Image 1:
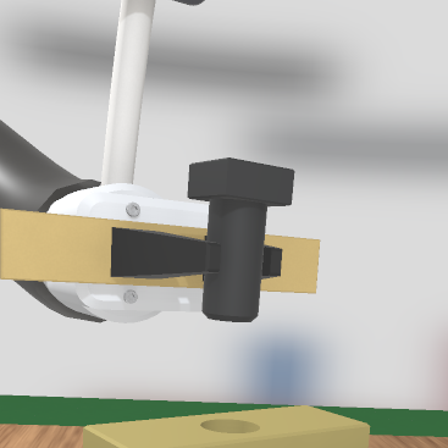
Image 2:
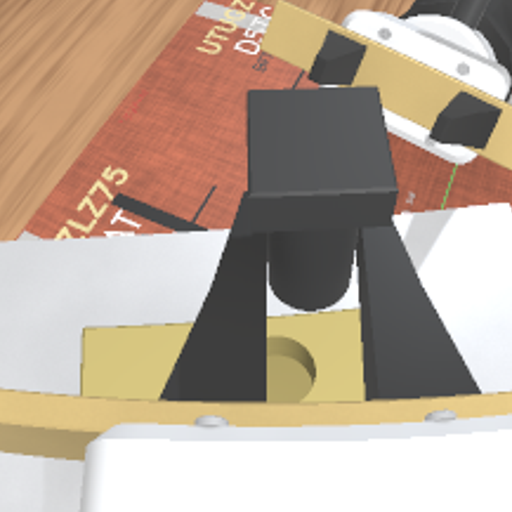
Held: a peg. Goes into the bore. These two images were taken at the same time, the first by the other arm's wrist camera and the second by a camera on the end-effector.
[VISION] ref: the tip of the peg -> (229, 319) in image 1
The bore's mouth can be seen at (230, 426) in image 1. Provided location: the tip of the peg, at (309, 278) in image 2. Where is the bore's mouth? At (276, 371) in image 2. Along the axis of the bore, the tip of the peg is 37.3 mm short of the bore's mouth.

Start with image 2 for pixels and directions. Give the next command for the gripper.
Shift the peg 6.3 mm left and 7.9 mm closer to the camera. Then slide it straight in.
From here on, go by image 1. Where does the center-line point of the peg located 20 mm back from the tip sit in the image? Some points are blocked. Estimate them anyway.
(234, 256)
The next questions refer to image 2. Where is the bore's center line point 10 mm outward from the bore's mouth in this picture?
(276, 357)
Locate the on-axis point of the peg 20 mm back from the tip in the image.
(312, 228)
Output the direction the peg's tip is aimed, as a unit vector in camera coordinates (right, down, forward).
[0.01, 0.69, 0.72]
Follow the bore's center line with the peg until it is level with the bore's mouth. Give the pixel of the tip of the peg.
(302, 345)
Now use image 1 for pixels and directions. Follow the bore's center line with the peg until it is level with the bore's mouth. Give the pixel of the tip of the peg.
(223, 432)
